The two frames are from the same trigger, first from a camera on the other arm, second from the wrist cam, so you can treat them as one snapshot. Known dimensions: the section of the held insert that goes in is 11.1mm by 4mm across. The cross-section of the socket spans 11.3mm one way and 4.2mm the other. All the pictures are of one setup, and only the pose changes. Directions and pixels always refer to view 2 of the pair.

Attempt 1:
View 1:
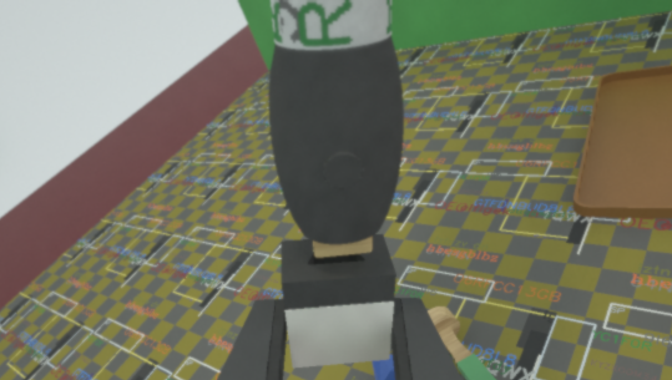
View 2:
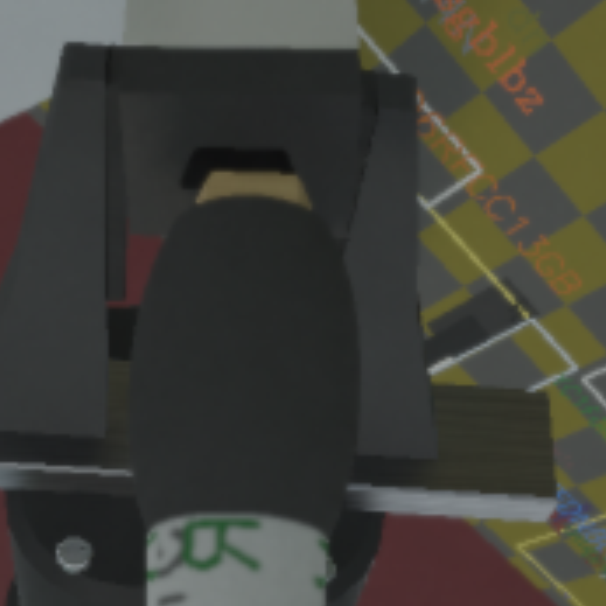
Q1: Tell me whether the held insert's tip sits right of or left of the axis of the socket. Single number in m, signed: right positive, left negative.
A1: +0.001

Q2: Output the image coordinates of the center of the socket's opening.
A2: (239, 169)

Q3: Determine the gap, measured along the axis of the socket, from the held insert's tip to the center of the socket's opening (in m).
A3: 0.002 m

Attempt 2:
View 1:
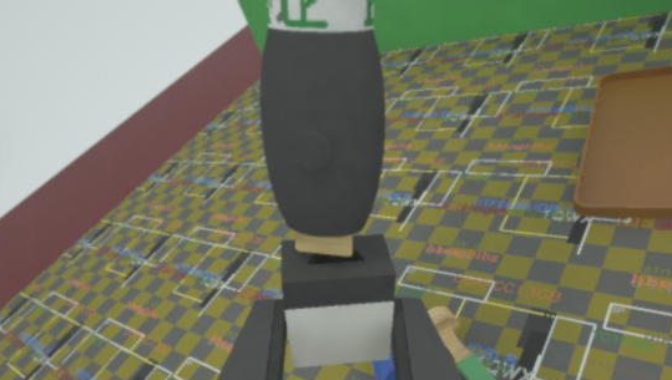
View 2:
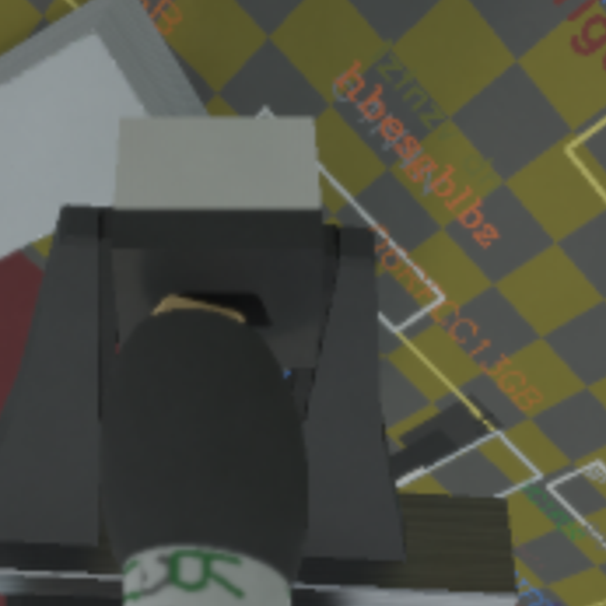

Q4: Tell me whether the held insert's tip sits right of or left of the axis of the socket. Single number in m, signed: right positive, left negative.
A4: -0.002

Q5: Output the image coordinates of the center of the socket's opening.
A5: (218, 311)

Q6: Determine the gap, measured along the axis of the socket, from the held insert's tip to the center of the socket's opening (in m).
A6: 0.002 m

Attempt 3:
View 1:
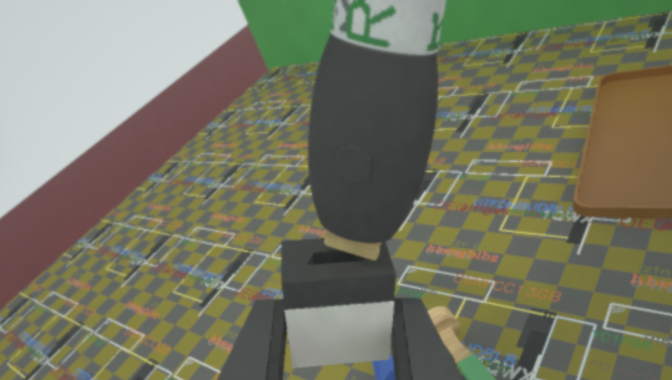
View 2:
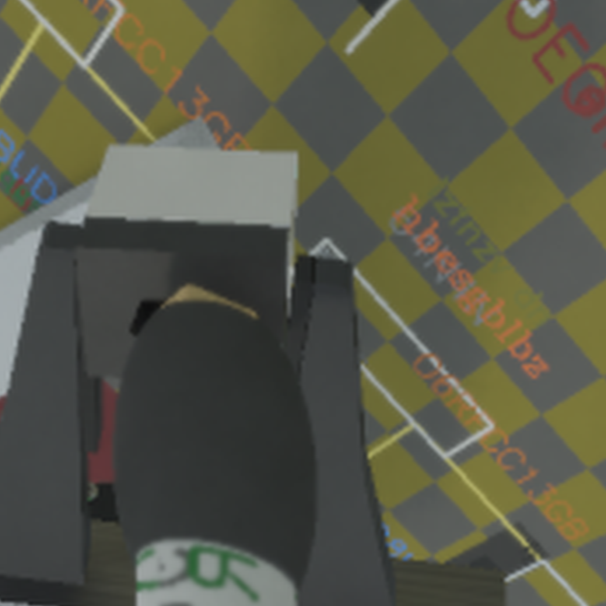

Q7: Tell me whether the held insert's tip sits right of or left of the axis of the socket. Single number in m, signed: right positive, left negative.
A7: +0.003

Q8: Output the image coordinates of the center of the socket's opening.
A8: (182, 319)

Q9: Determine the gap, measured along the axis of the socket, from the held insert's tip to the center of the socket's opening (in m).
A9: 0.001 m

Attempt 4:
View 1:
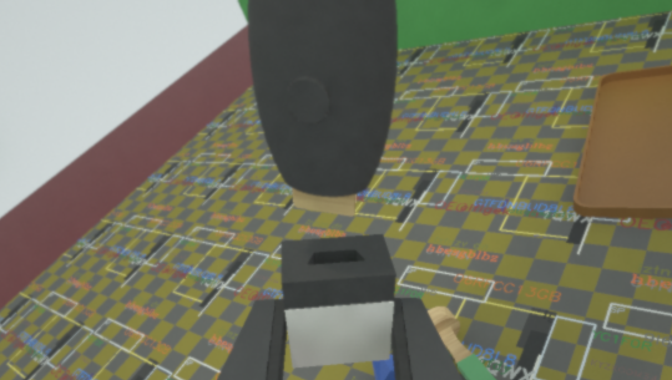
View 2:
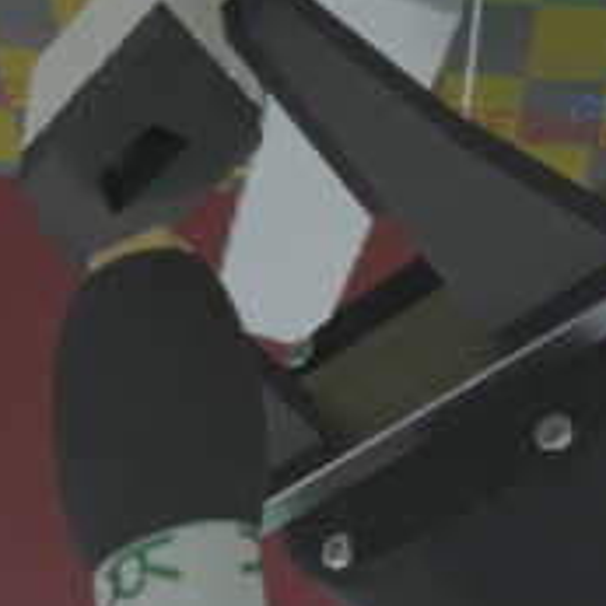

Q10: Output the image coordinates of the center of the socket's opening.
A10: (137, 166)

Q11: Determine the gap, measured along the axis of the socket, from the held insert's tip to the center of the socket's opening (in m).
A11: 0.012 m
